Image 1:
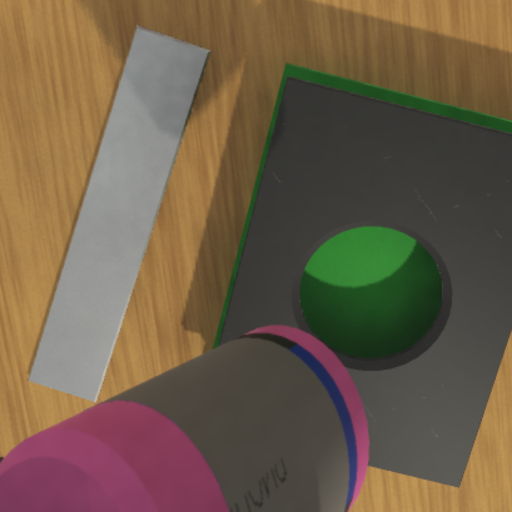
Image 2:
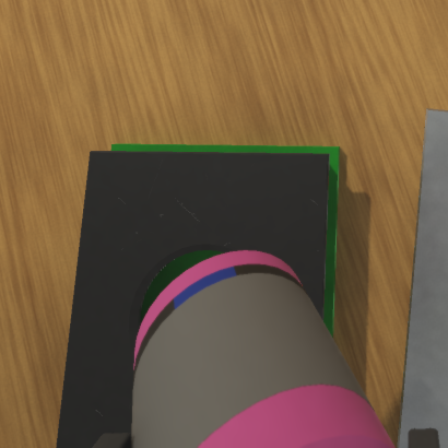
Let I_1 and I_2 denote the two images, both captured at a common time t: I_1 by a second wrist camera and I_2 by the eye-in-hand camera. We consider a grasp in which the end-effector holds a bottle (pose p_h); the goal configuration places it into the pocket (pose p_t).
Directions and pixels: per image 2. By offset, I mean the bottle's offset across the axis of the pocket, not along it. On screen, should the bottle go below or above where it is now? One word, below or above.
below

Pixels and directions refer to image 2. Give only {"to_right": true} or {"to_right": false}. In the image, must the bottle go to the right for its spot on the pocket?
{"to_right": false}

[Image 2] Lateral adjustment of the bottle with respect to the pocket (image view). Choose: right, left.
Left

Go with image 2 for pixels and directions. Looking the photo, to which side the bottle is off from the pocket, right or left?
Right

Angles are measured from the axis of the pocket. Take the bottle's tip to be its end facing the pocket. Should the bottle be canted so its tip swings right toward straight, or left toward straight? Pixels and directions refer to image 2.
Right

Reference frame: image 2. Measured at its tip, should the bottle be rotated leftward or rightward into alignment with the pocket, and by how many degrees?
Rightward, 29°

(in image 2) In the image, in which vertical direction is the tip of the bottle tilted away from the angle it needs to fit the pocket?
Up
